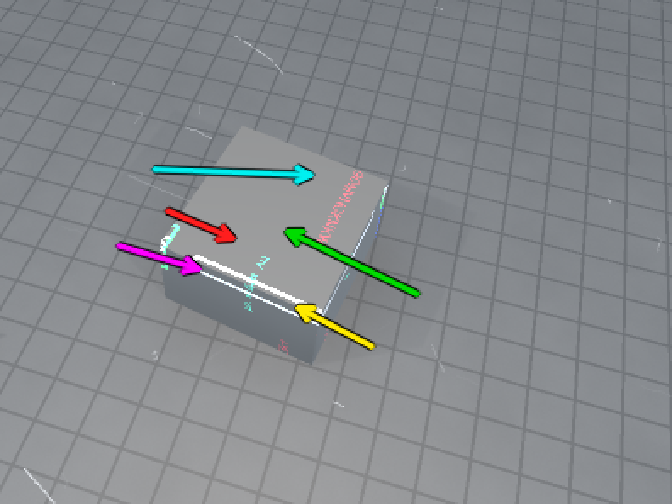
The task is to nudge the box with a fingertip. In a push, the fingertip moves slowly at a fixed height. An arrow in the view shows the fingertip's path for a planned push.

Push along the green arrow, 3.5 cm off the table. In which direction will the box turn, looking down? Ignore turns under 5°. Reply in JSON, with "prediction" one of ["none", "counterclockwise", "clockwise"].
{"prediction": "none"}
